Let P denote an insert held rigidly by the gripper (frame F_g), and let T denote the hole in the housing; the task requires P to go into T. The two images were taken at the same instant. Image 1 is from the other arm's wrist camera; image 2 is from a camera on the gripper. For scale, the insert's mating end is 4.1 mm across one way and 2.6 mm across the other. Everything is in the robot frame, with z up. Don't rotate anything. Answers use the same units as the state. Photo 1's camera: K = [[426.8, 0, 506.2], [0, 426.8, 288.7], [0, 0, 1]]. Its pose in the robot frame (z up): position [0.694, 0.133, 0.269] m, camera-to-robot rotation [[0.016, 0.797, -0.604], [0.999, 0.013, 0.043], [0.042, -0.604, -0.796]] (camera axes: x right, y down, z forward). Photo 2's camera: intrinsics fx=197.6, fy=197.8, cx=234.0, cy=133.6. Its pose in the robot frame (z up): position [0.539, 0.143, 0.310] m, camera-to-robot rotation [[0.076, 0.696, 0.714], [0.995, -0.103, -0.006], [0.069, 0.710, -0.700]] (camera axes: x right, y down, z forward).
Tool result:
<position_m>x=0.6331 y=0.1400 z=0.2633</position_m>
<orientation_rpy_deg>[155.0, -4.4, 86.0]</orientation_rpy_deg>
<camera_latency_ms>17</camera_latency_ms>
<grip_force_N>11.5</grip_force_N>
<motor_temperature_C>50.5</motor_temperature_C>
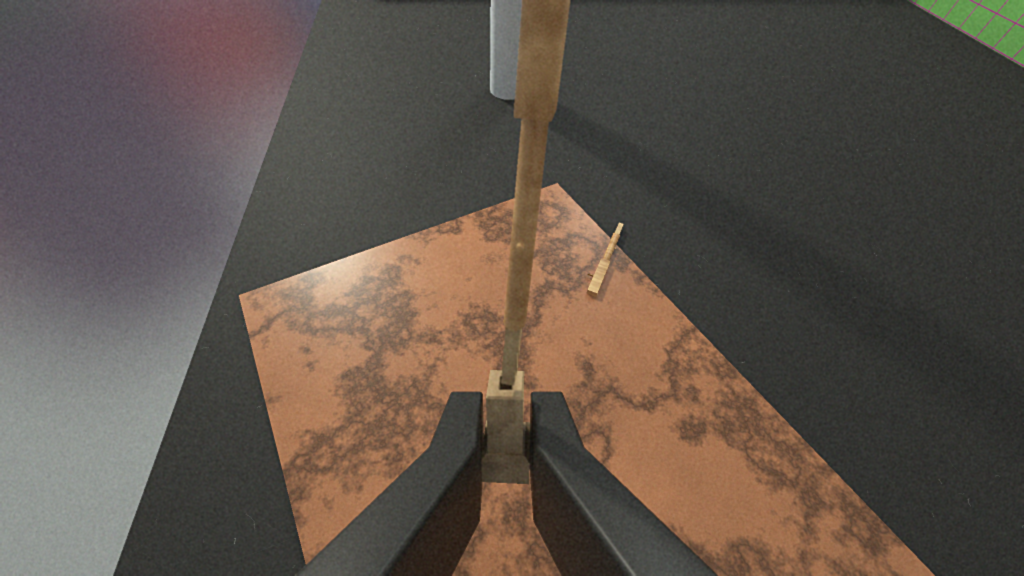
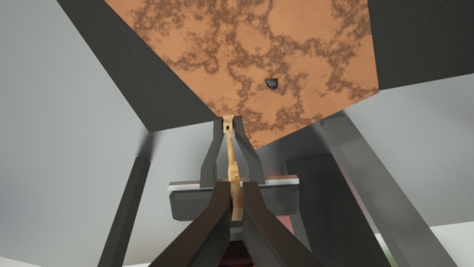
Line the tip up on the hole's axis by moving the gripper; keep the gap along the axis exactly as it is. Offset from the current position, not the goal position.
x=-0.0020 y=-0.0006 z=-0.0009
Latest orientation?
[155.0, -4.4, 86.0]
